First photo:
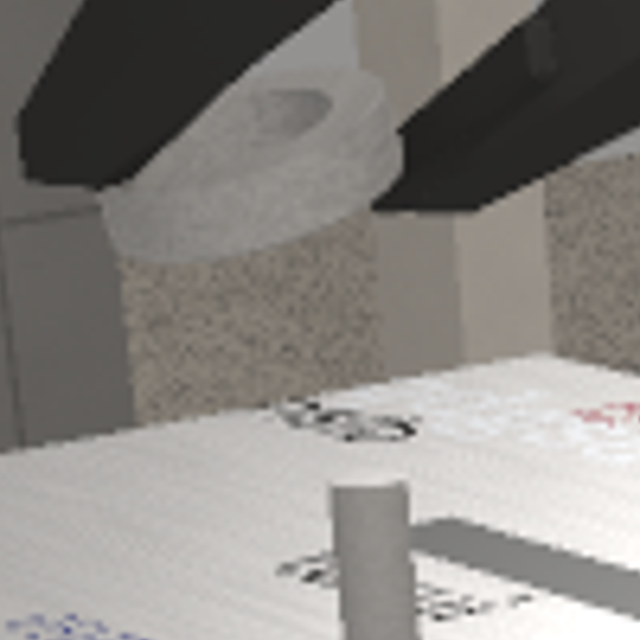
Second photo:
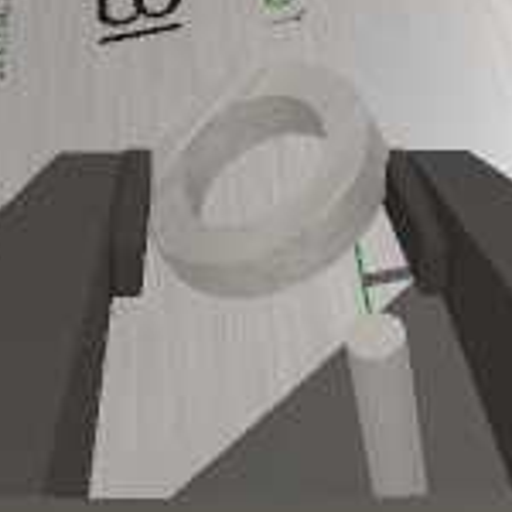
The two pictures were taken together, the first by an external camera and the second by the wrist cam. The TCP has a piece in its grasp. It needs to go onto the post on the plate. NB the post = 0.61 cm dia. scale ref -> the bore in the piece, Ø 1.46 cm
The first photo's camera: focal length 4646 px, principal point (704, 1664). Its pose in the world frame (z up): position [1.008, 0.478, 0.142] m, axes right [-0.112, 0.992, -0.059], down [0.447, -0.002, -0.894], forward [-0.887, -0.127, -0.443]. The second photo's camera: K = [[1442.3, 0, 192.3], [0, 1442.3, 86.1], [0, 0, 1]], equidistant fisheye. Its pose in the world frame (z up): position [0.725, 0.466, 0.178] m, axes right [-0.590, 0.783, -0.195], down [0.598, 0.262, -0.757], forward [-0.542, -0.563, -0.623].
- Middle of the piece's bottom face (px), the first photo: (258, 201)
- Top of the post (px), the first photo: (367, 478)
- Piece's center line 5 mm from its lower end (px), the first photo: (239, 136)
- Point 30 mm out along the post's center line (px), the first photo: (330, 72)
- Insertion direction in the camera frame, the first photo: [0.06, 0.89, 0.44]
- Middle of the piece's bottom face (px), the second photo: (273, 196)
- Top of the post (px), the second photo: (375, 335)
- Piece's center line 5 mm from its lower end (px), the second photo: (251, 162)
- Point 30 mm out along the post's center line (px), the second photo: (337, 114)
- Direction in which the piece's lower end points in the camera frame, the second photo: [0.43, 0.66, 0.62]
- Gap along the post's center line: 21.7 mm
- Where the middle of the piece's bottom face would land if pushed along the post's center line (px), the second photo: (306, 347)
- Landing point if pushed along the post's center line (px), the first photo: (287, 494)
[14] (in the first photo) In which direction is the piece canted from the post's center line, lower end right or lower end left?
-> Right
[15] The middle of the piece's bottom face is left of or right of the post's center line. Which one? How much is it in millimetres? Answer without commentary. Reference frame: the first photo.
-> Left, 6.2 mm
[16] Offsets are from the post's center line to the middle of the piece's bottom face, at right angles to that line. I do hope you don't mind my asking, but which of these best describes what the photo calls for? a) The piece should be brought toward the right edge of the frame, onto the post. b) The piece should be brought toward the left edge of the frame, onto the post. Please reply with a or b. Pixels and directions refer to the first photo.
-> a
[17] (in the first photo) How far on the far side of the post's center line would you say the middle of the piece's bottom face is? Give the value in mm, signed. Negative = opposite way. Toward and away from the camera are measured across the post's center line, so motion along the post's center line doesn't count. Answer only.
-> -3.3
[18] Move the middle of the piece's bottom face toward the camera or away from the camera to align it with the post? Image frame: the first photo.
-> Away
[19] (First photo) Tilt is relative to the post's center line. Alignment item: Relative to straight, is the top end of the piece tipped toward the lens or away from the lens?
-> The top end is tipped 10° toward the lens.
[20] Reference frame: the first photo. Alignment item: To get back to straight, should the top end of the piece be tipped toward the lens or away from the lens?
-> The top end should be tipped 10° away from the lens.
